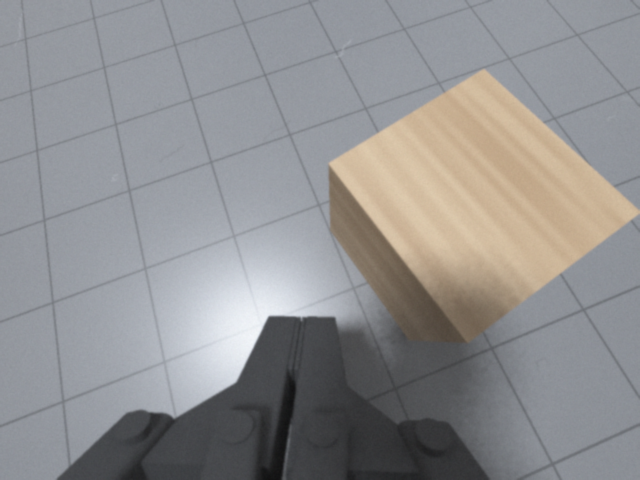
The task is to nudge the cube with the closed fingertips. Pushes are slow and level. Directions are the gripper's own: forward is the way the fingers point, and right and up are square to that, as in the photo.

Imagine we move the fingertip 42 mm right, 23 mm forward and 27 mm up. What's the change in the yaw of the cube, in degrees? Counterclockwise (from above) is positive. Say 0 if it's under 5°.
0
